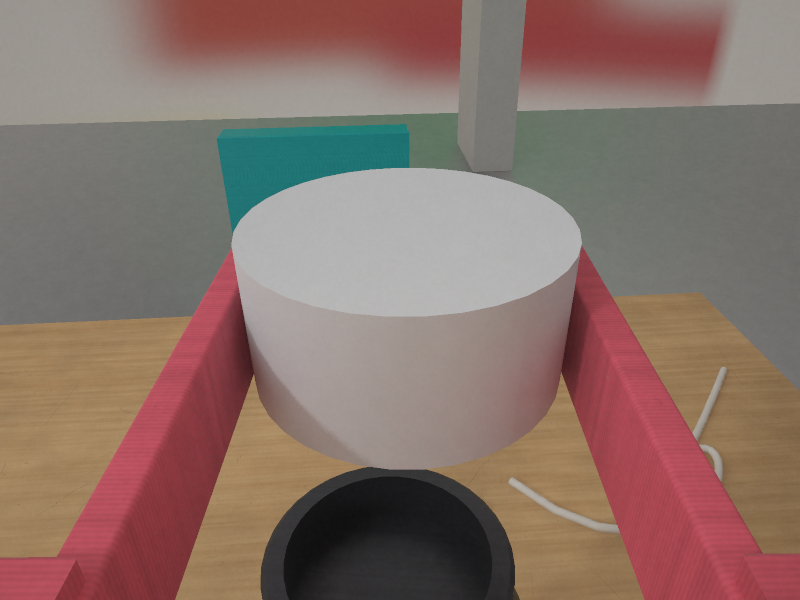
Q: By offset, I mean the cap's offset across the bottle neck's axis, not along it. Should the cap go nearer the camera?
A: Yes
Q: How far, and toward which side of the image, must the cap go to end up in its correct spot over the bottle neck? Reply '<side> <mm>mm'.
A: left 5mm
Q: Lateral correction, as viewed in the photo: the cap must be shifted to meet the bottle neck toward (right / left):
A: Left
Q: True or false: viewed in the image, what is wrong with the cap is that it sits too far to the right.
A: True
